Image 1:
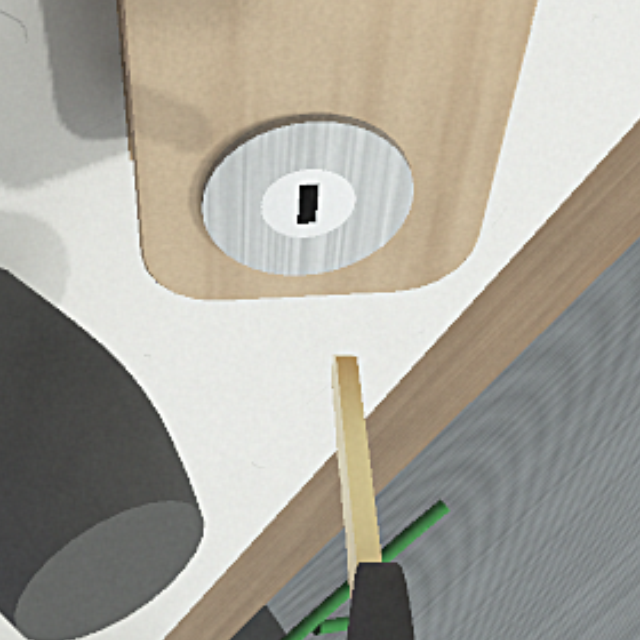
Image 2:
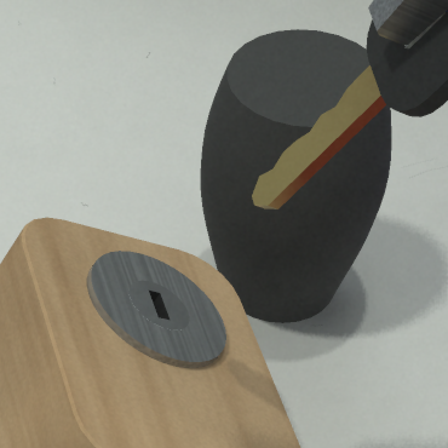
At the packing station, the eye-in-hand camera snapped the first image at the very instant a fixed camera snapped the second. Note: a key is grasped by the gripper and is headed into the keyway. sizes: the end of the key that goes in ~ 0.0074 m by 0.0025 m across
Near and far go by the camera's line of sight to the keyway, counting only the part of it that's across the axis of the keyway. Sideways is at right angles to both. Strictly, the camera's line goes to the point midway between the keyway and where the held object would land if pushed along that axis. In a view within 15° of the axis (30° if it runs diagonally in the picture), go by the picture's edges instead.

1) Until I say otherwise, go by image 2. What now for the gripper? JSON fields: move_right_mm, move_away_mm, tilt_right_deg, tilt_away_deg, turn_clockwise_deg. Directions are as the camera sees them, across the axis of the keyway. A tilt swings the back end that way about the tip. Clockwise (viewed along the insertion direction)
{"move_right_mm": -3.6, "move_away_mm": 4.6, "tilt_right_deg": -8, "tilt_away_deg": 4, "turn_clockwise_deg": 0}
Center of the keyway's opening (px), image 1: (308, 204)
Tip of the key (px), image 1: (342, 361)
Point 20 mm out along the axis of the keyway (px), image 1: (325, 311)
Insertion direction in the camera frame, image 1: [-0.07, -0.76, 0.64]
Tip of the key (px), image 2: (258, 202)
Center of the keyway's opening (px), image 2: (159, 305)
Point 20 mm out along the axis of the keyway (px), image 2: (212, 231)
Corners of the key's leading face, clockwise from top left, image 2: (251, 196), (262, 199), (264, 208), (254, 205)
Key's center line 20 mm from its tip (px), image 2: (329, 132)
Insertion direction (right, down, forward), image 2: [-0.41, 0.69, 0.60]
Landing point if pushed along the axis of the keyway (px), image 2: (166, 326)
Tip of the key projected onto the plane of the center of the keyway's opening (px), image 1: (310, 173)

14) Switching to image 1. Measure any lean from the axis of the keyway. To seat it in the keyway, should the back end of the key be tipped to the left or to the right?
right

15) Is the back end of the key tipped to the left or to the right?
left
